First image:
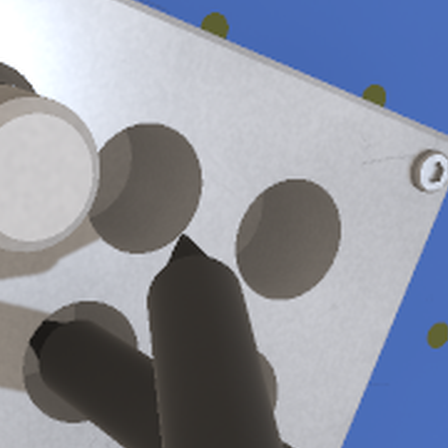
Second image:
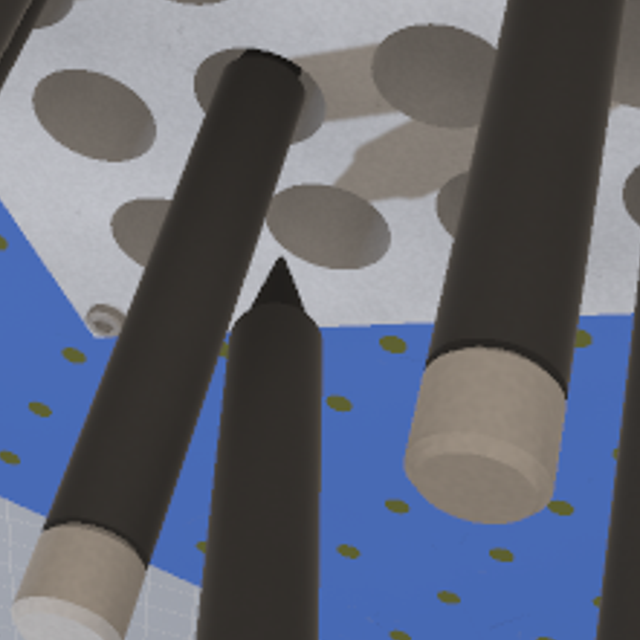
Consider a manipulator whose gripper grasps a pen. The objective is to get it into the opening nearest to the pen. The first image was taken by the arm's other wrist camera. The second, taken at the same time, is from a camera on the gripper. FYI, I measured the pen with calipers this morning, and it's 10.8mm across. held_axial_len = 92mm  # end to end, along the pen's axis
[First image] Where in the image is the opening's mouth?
(144, 189)

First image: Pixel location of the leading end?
(183, 238)

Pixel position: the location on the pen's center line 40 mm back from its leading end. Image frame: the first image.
(210, 383)

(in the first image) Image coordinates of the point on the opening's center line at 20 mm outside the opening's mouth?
(221, 221)

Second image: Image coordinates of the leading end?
(281, 260)

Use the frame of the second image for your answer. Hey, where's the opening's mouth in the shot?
(327, 227)

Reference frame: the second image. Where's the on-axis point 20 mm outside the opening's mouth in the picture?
(290, 352)

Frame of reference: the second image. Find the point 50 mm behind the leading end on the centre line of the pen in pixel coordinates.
(264, 515)

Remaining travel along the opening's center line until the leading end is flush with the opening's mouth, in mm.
9 mm

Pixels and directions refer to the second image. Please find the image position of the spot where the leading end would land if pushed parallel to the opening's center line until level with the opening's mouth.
(297, 209)

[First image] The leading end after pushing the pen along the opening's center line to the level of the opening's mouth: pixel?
(152, 224)

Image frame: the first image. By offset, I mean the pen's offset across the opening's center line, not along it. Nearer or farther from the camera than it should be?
farther

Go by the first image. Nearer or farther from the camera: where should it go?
nearer

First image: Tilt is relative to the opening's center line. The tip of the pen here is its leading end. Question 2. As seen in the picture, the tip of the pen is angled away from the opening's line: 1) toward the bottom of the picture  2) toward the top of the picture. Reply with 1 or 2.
2

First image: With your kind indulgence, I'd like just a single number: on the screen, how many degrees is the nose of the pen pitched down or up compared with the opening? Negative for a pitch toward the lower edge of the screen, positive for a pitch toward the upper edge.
+17°

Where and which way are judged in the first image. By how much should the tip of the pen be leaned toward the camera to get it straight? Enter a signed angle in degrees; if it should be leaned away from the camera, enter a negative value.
19°
